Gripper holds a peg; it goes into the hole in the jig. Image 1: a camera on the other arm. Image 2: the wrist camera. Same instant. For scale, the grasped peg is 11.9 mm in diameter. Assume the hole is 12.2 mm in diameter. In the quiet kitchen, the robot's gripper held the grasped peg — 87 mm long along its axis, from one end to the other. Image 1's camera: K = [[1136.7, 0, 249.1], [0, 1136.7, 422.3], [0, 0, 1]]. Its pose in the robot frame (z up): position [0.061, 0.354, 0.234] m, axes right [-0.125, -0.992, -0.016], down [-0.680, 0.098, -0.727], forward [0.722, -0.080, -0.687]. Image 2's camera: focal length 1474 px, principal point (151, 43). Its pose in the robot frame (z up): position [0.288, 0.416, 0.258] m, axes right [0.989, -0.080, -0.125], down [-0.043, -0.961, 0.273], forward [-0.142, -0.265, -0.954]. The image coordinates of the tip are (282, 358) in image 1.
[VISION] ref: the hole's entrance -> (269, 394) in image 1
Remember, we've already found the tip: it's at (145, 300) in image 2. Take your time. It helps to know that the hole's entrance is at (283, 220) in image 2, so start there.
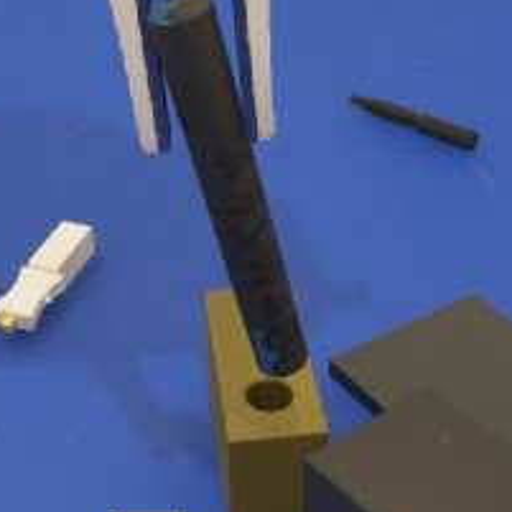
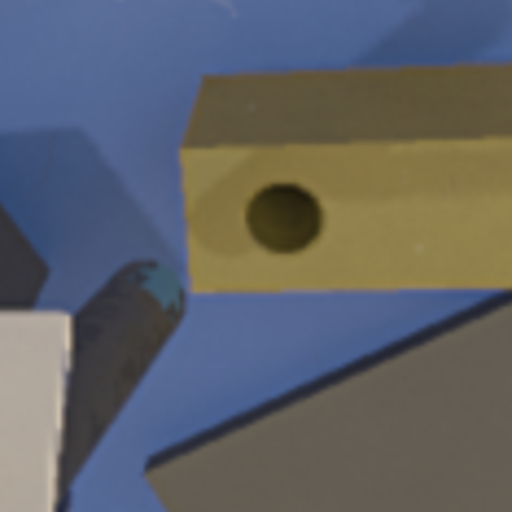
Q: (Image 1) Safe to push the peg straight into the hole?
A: No. Swing the peg's rear end 12.0° to the right and 4.5° further from the camera, pivoting on its tip. Shift the peg 3.0 mm to the left and 18.4 mm further from the camera. Then push it straight in.
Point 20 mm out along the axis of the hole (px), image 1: (269, 332)
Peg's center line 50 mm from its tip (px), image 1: (229, 180)
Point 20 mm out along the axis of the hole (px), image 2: (278, 273)
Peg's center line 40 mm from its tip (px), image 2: (80, 380)
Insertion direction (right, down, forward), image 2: [0.12, -0.27, 0.95]
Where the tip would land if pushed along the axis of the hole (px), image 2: (167, 225)
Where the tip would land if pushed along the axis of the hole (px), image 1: (282, 444)
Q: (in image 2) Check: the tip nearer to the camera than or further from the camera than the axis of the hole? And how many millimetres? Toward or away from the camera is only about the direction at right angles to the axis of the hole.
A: Further, 5.0 mm
